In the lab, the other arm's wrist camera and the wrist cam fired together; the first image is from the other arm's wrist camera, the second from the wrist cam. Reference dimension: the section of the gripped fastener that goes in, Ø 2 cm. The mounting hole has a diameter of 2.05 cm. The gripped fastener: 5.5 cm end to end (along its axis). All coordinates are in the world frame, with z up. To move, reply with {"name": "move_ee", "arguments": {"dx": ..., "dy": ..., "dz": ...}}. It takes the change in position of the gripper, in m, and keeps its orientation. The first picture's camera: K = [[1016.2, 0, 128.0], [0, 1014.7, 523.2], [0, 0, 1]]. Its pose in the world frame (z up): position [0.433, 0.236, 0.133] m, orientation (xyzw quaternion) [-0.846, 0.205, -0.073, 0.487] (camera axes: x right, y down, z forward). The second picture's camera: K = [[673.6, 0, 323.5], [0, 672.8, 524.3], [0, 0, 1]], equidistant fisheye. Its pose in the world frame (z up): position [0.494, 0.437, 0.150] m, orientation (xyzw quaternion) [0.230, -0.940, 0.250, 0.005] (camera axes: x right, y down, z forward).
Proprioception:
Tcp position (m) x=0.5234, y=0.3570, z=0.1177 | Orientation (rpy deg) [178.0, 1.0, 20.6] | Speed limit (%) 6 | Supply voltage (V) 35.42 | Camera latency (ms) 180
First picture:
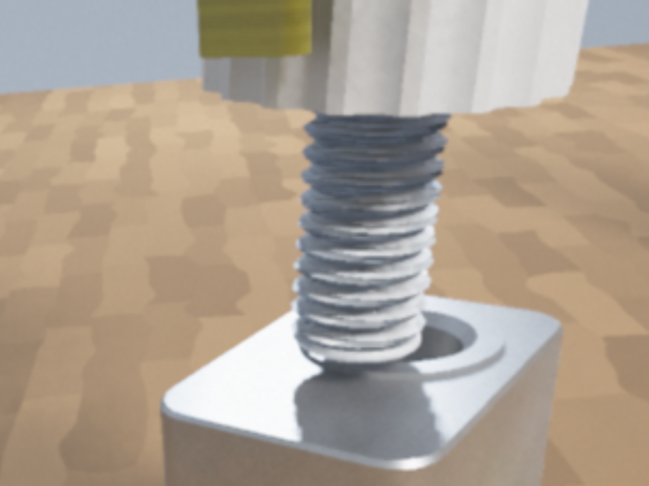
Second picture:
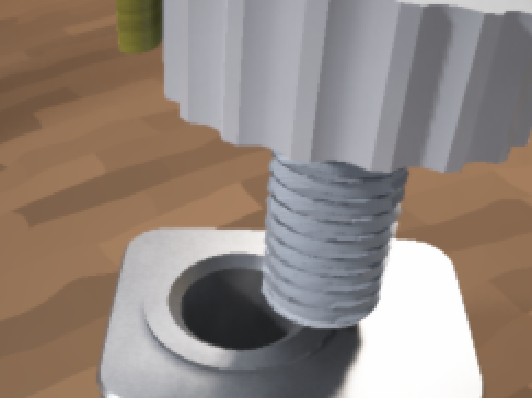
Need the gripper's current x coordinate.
0.5234

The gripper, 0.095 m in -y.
{"name": "move_ee", "arguments": {"dx": 0.0000, "dy": -0.0950, "dz": 0.0000}}

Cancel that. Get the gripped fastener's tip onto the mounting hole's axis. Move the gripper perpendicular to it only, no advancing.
{"name": "move_ee", "arguments": {"dx": 0.0122, "dy": 0.0051, "dz": 0.0000}}
